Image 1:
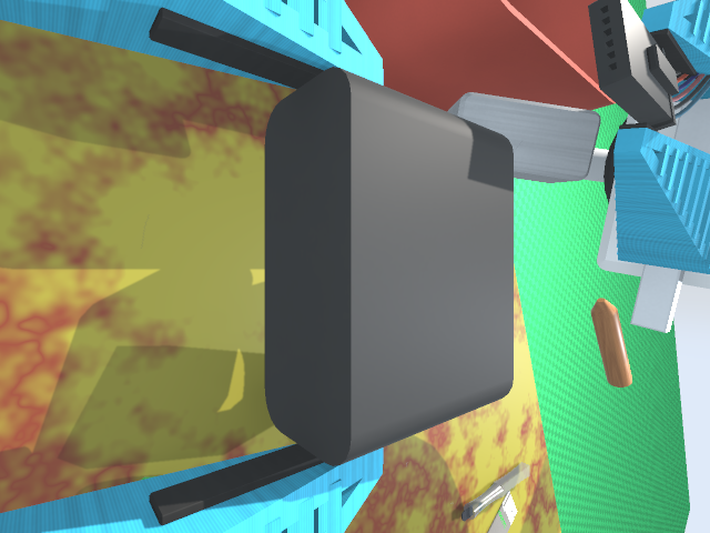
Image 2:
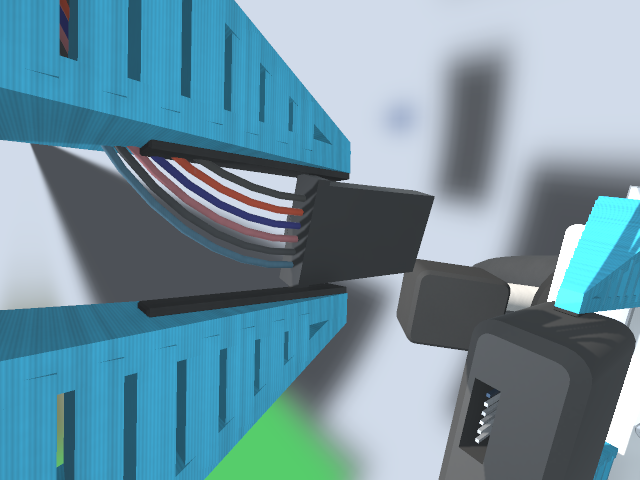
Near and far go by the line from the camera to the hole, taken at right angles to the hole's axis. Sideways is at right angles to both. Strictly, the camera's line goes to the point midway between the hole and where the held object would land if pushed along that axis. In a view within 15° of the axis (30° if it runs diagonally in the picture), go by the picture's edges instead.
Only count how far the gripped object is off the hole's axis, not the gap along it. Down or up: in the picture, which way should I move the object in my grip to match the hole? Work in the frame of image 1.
down

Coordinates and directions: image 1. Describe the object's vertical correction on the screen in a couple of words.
Move it down
